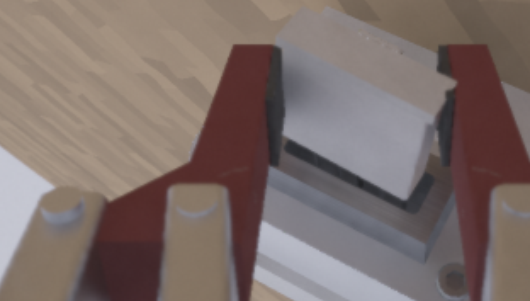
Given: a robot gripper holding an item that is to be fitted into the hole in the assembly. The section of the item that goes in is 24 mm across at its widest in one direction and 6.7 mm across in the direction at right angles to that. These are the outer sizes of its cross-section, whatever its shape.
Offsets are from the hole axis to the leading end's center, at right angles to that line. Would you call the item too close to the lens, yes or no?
No
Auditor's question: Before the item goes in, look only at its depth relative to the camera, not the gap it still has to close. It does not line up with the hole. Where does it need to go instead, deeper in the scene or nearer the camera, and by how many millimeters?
Nearer the camera, 2 mm
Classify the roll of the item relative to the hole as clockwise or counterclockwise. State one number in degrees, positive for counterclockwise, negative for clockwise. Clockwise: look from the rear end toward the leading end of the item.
-1
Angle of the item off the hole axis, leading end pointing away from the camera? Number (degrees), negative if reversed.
-8
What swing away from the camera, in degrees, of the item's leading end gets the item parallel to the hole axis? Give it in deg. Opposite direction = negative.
8
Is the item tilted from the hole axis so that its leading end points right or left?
Left
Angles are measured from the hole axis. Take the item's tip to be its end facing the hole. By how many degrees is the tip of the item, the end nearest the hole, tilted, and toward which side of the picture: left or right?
9° to the left
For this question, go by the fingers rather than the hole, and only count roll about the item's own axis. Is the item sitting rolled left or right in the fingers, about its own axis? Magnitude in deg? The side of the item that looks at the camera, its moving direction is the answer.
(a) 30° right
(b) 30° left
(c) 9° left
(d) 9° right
b
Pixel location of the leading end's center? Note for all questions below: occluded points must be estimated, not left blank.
[350, 152]
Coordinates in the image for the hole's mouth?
[358, 163]
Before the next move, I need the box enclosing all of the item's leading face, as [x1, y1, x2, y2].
[277, 105, 424, 202]
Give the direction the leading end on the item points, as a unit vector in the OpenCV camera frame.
[-0.10, 0.63, 0.77]
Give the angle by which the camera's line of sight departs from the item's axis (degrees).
34
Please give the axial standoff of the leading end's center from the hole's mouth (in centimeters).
0.1
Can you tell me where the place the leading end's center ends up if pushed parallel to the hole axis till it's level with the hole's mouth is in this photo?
[350, 155]
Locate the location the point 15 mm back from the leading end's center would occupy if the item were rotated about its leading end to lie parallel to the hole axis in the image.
[345, 109]
